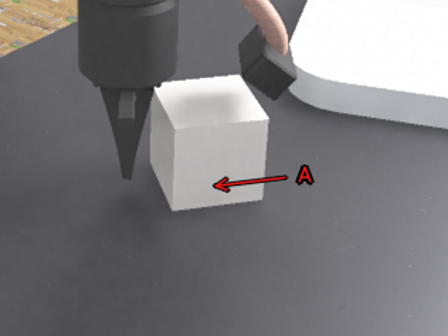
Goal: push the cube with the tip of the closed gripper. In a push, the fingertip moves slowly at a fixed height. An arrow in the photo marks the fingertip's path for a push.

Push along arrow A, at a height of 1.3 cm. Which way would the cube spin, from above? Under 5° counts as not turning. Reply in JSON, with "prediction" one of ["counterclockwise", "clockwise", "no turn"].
{"prediction": "clockwise"}
